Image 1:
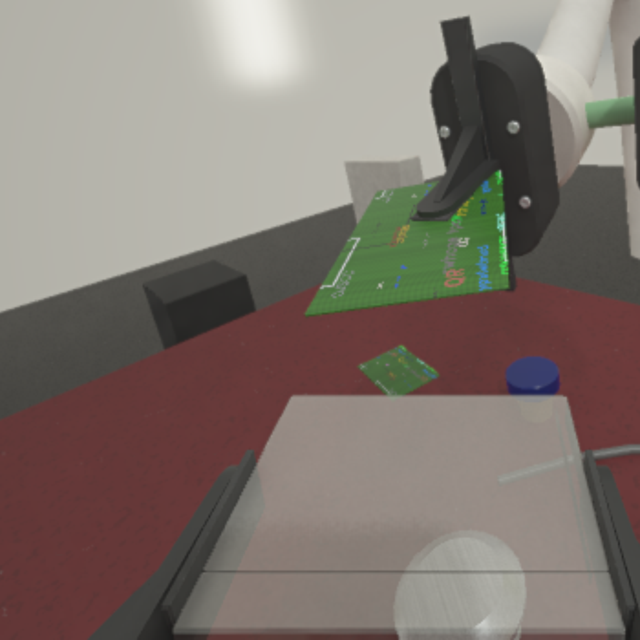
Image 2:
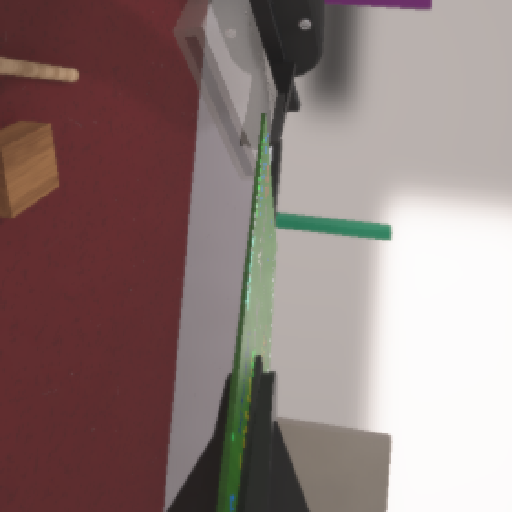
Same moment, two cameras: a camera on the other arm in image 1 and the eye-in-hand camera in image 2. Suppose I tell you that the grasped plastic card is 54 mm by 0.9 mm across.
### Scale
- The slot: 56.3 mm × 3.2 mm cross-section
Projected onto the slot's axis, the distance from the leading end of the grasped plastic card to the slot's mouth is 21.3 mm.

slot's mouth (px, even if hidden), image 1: (429, 410)
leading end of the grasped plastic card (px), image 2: (270, 188)
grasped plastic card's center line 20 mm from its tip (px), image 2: (265, 257)
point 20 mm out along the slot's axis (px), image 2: (209, 170)
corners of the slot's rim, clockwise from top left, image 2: (184, 37), (196, 35), (254, 175), (245, 175)
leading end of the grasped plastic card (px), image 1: (404, 302)
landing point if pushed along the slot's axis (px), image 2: (279, 129)
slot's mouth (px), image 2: (224, 115)

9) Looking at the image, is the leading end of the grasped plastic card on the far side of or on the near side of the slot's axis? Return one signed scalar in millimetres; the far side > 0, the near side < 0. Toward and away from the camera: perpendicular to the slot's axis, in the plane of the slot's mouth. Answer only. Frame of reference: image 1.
-12.7

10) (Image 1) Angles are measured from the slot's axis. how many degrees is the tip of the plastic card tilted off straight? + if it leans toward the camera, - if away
-4°

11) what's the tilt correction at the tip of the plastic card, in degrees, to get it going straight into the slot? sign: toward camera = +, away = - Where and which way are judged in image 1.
+4°
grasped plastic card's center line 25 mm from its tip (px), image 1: (418, 253)
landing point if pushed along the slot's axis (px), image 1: (390, 356)

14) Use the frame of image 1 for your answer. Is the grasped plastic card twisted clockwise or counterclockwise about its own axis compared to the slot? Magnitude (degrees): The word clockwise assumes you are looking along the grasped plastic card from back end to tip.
clockwise, 10 degrees

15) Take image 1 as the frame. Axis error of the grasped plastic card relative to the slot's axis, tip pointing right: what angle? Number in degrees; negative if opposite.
-1
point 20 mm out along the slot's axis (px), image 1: (436, 353)
